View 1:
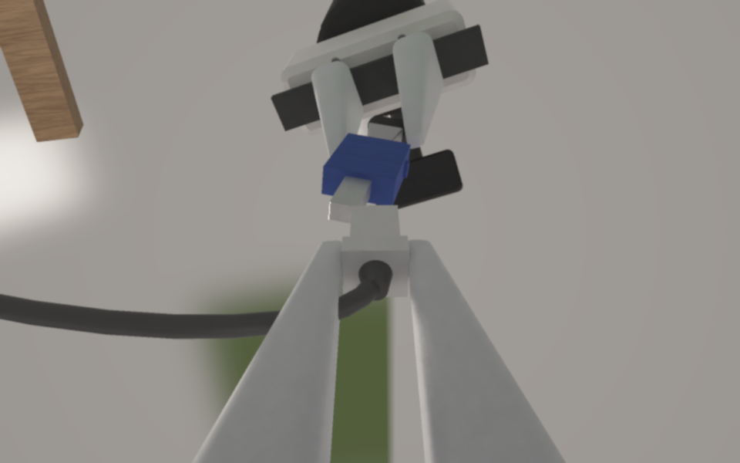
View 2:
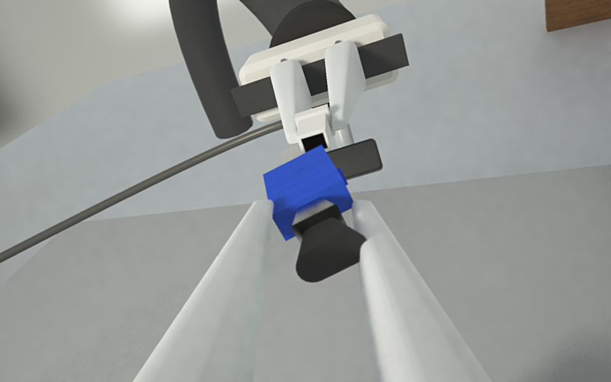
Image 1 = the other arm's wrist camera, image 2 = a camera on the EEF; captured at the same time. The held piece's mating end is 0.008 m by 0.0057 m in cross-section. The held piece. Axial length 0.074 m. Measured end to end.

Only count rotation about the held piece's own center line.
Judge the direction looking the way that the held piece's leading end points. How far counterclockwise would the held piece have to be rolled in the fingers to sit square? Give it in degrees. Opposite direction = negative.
-25
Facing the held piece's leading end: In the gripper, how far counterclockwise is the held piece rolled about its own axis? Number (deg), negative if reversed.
-25
